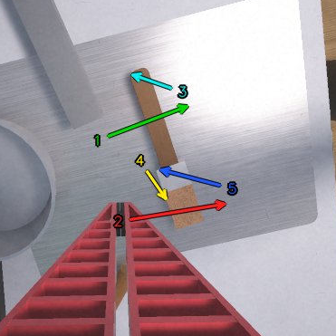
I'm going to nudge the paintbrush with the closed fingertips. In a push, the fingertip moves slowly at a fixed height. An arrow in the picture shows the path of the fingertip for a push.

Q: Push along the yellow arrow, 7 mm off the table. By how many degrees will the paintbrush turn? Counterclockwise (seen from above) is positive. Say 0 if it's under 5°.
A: 0
